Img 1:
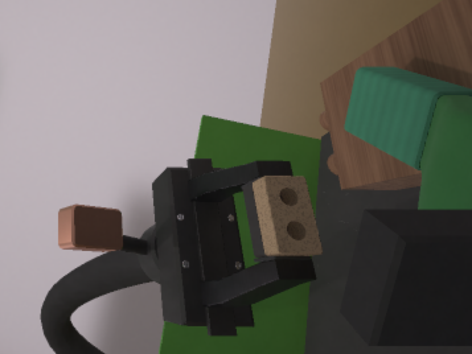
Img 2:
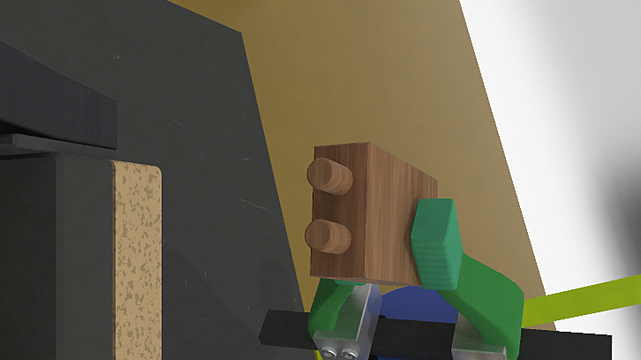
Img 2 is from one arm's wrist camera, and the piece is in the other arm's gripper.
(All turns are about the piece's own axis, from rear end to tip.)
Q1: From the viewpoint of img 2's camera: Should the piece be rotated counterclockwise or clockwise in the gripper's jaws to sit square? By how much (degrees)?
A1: clockwise, 1.2°
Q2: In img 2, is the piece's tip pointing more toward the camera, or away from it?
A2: toward
